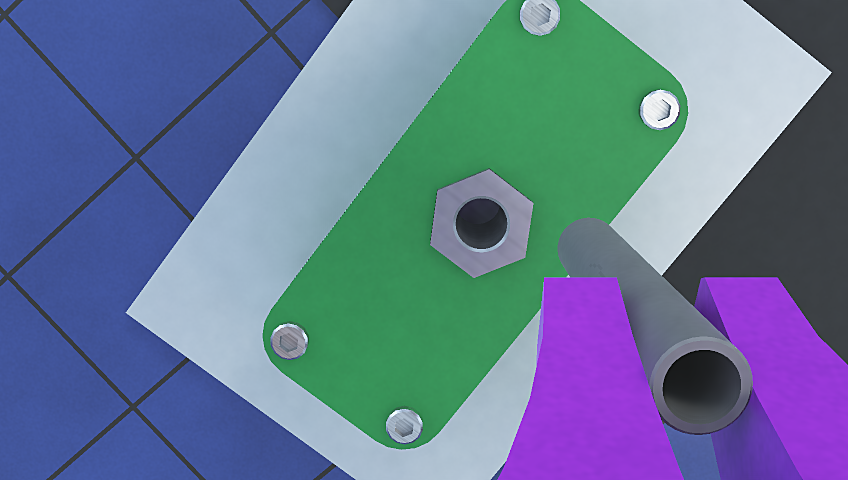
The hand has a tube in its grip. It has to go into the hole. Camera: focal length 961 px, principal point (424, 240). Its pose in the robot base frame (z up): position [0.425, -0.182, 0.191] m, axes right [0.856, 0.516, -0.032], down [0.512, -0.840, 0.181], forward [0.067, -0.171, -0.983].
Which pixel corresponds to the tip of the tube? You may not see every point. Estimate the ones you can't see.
(588, 247)

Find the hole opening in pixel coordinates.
(481, 224)

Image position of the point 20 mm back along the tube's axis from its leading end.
(623, 291)

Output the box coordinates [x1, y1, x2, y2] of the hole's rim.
[455, 198, 507, 249]

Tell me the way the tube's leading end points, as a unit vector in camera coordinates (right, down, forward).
[0.00, -0.20, 0.98]

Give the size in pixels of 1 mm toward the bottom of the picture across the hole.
6.2

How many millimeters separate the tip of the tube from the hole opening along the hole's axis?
Unclear from nearly end-on: probably 38 to 54 mm. A side view would settle it.

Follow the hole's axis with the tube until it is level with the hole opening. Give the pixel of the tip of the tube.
(552, 198)

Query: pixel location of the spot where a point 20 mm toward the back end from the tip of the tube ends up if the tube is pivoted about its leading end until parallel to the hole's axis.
(617, 288)

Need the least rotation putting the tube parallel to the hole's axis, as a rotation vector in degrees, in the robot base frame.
[0, -2, 0]

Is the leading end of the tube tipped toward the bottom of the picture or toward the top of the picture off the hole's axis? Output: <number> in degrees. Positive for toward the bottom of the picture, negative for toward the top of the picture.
-1.0

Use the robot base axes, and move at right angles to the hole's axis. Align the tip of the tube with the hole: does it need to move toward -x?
yes

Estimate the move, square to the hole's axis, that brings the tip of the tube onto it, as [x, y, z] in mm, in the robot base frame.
[-7.3, -9.3, 0.0]

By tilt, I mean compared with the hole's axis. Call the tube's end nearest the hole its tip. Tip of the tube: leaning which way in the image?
Left

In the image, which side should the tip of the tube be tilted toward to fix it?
Right

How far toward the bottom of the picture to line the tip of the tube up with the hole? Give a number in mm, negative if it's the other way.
4.2

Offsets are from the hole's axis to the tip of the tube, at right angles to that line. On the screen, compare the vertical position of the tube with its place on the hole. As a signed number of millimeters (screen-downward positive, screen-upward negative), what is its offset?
-4.2 mm

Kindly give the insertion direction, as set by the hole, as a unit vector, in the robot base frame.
[0.00, 0.00, -1.00]

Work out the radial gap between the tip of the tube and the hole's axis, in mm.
11.8 mm
